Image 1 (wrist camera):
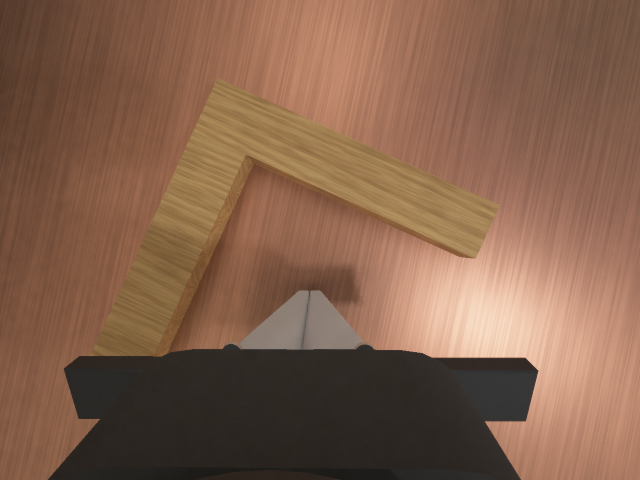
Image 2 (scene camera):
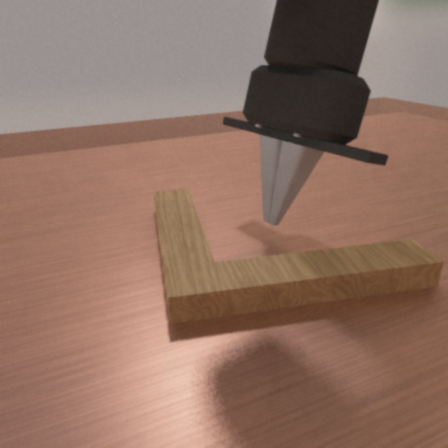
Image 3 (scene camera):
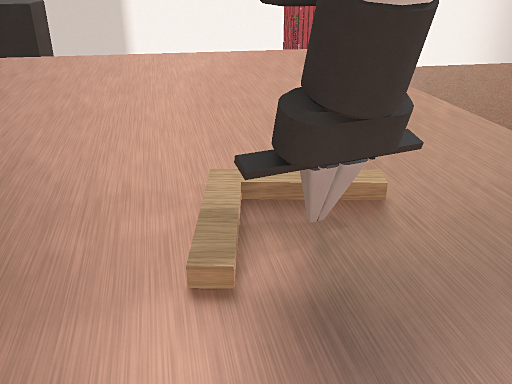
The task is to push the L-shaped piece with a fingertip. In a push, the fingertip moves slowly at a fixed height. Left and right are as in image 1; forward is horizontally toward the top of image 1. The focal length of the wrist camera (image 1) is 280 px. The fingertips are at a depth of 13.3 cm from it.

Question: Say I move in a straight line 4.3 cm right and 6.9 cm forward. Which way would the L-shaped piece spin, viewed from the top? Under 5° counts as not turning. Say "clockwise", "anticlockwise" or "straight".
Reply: anticlockwise
